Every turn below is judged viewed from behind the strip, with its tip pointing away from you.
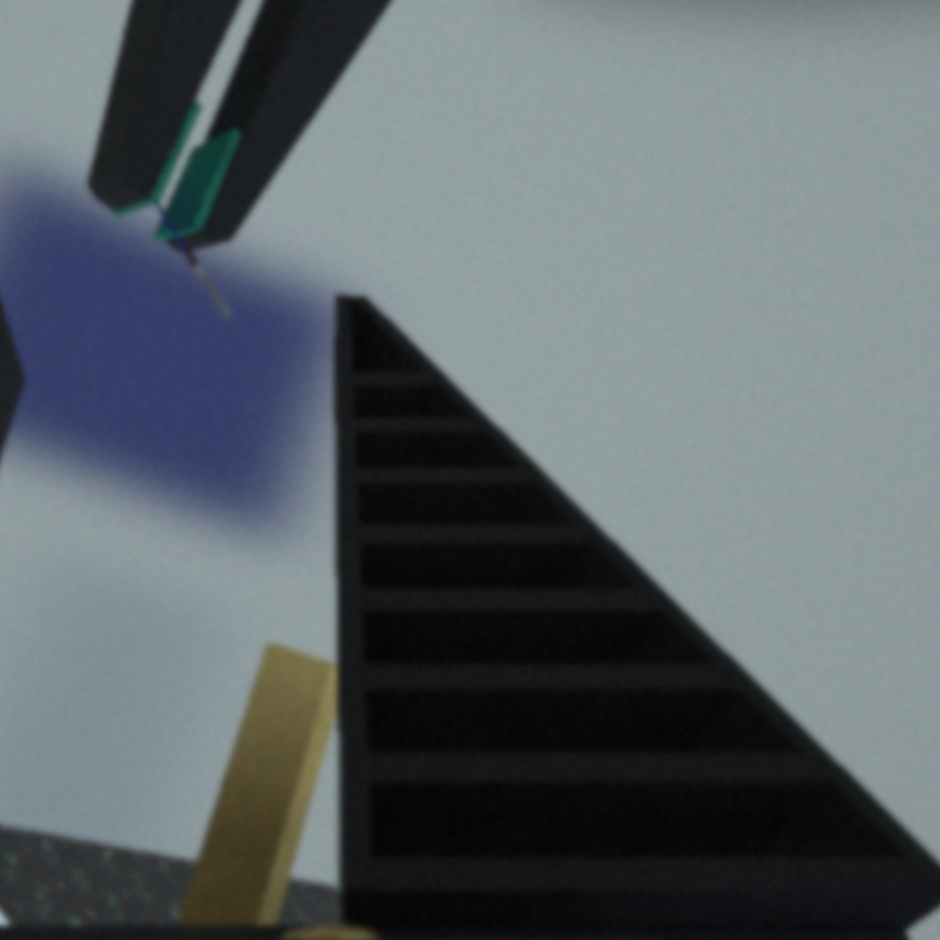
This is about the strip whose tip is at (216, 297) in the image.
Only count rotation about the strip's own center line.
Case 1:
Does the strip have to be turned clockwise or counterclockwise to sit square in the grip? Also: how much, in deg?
23° clockwise
